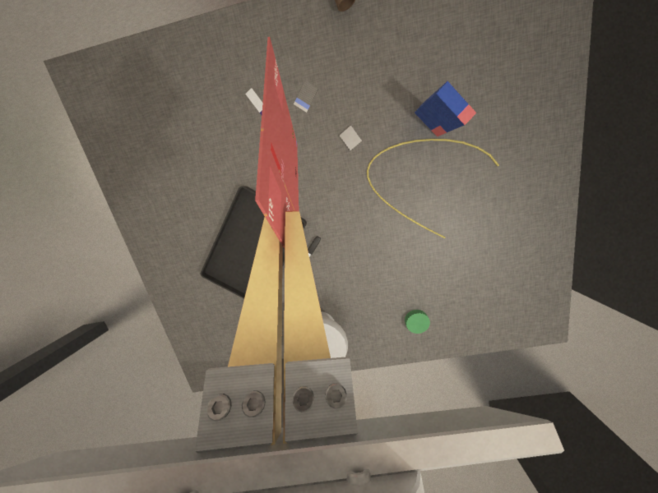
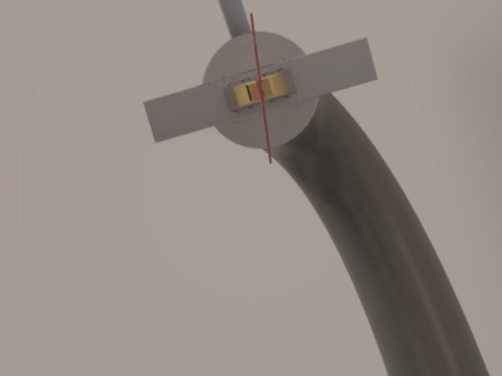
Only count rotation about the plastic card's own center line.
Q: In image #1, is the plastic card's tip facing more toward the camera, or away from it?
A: Away

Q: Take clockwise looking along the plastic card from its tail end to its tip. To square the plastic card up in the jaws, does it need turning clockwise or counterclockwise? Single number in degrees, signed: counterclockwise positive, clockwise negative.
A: -8.3

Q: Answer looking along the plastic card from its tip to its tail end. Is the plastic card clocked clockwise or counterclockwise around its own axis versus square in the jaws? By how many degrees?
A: Clockwise, 8.3 deg
